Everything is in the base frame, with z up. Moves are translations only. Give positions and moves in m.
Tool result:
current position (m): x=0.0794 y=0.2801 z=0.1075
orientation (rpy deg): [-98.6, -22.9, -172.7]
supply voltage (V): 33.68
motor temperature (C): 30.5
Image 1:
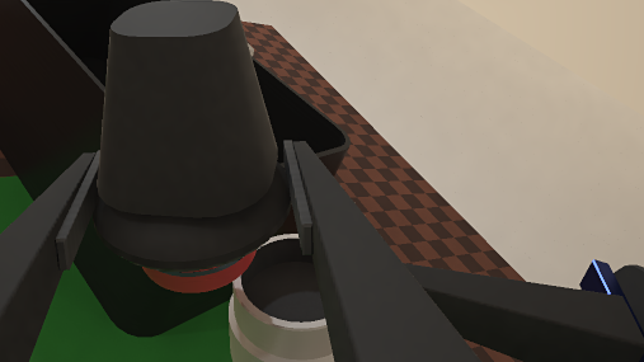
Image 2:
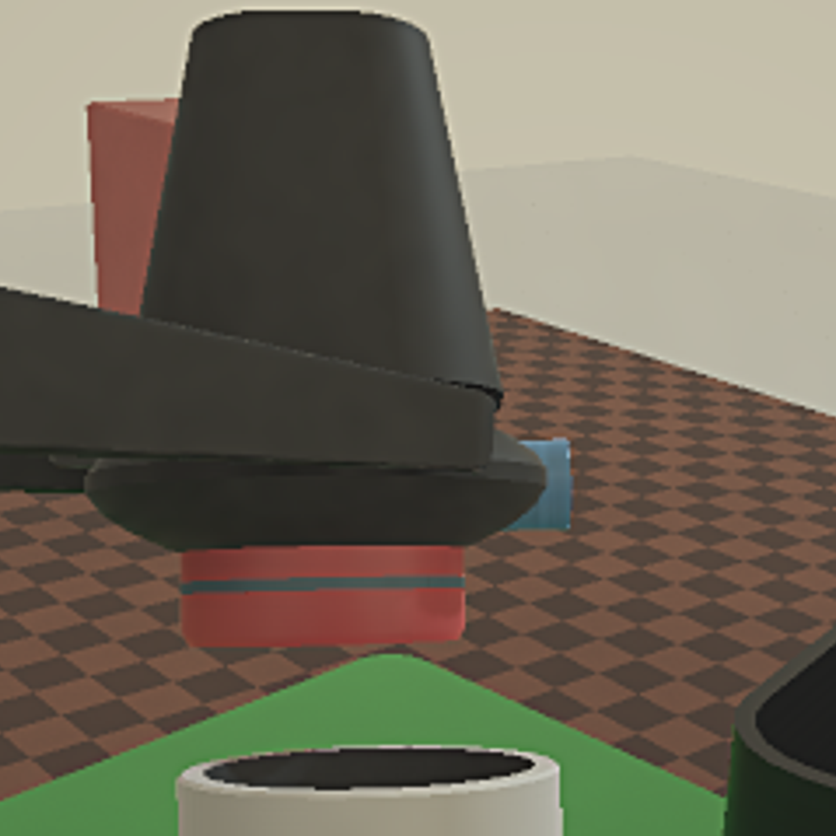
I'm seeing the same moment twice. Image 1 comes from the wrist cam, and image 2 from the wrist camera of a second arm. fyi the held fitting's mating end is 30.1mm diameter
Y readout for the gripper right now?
0.2801 m
